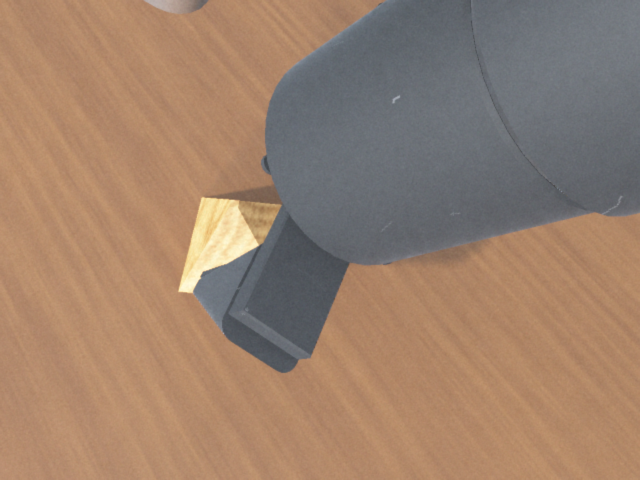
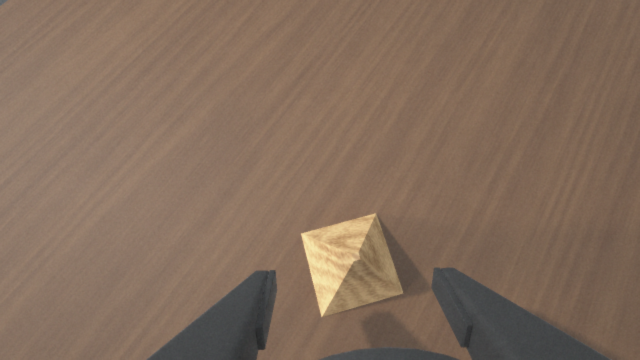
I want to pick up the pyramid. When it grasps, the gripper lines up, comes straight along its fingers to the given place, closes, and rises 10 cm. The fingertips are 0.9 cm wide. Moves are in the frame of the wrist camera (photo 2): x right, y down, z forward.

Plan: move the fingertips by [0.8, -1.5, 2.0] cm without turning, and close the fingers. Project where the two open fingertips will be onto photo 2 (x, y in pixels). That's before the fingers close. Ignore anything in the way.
[301, 228] and [431, 226]

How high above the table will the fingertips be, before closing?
2.1 cm

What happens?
A finger catches its edge, and pushes it aside.
